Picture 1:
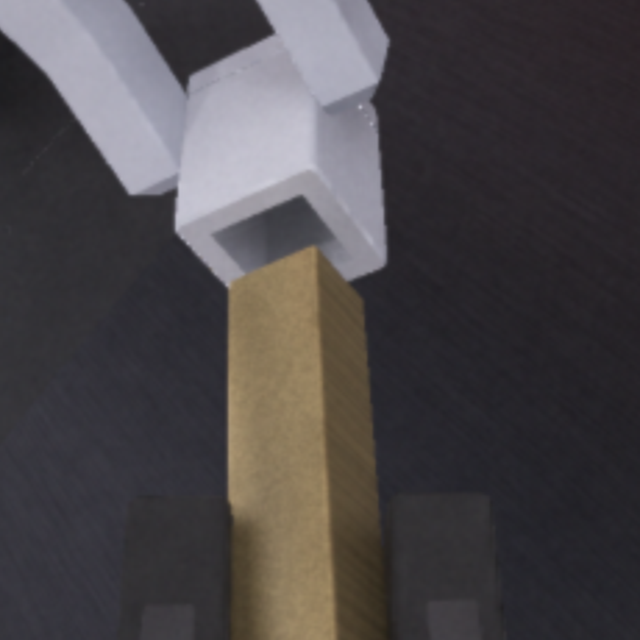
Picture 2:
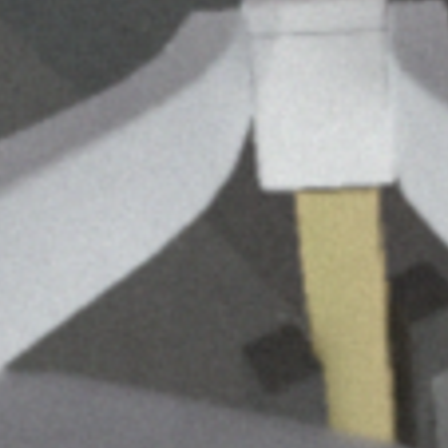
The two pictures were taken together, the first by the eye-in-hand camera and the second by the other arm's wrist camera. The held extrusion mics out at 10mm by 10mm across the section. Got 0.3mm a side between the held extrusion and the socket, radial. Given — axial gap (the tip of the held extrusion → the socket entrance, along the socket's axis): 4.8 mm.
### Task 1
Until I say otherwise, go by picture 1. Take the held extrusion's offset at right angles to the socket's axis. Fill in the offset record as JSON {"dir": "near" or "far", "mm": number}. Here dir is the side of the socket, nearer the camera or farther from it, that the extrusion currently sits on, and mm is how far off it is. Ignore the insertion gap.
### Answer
{"dir": "far", "mm": 2}

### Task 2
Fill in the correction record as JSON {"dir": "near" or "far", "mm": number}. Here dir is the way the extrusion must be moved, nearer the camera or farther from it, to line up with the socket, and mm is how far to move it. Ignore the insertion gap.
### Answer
{"dir": "near", "mm": 2}

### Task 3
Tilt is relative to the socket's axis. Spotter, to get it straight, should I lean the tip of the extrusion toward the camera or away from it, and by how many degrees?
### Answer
Away from the camera, 2°

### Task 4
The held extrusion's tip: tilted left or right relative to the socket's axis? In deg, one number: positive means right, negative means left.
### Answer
-1

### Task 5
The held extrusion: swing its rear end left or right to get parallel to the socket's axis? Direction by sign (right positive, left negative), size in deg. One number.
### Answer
-1

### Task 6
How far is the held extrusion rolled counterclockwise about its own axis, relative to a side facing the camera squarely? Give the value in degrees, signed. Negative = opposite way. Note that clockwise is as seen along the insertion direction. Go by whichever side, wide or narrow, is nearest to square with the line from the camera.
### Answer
29

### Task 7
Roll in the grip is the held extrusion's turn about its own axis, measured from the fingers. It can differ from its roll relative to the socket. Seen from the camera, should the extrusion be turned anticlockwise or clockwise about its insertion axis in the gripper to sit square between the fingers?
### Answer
Clockwise

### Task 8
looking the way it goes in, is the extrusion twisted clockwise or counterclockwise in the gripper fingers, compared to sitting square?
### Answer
counterclockwise
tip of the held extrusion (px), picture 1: (296, 292)
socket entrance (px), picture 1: (282, 246)
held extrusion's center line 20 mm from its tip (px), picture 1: (303, 460)
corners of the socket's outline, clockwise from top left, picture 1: (209, 234), (302, 193), (353, 259), (264, 295)
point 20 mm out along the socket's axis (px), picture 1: (282, 402)
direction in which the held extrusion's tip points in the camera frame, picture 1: [-0.07, -0.89, 0.44]
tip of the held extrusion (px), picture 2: (337, 166)
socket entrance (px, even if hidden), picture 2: (331, 145)
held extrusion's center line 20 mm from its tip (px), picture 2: (347, 285)
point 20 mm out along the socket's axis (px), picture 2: (341, 272)
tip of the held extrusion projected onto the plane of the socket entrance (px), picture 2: (334, 135)
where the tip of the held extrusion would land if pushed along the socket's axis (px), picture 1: (296, 258)
